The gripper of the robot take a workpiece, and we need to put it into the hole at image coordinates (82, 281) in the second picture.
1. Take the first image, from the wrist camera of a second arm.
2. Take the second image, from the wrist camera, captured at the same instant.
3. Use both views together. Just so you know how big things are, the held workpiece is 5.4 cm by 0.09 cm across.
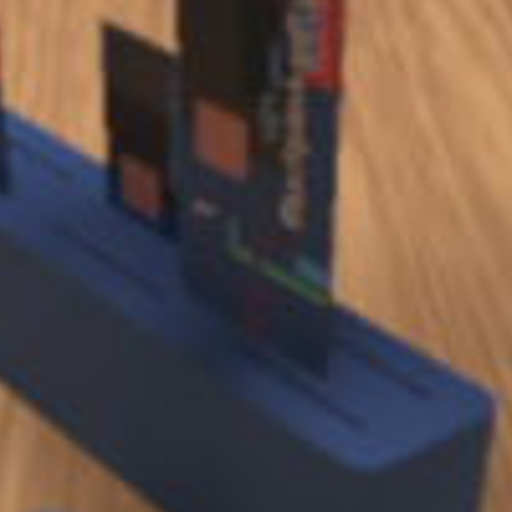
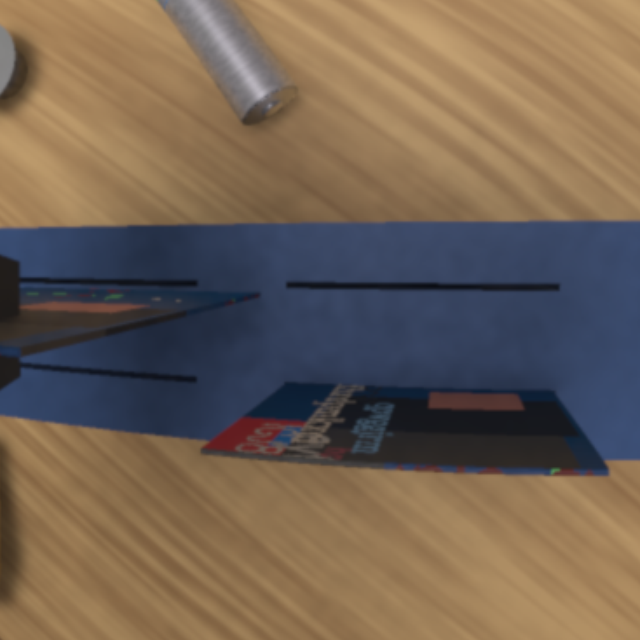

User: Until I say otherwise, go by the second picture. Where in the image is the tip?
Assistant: [135, 292]
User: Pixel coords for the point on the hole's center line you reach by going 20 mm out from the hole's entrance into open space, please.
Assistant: [34, 285]
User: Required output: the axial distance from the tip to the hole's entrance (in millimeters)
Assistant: 4.3
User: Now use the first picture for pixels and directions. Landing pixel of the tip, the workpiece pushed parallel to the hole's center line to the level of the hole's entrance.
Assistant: [250, 348]
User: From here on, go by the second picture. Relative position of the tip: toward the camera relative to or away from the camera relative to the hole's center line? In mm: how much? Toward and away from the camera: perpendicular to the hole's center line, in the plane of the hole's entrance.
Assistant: 14.6 mm toward
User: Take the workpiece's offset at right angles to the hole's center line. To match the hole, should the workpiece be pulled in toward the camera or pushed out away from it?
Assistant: Pushed out
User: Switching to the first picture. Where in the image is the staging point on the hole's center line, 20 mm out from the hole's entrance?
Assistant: [288, 301]
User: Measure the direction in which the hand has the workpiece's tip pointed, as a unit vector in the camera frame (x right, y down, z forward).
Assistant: [0.01, 0.78, 0.63]
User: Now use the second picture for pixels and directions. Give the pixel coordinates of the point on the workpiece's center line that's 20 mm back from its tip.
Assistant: [91, 297]
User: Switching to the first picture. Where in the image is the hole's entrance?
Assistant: [285, 377]
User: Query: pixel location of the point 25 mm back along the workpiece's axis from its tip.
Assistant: [252, 237]
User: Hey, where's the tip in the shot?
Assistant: [250, 333]
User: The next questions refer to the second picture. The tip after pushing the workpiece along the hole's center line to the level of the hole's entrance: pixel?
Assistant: [143, 290]
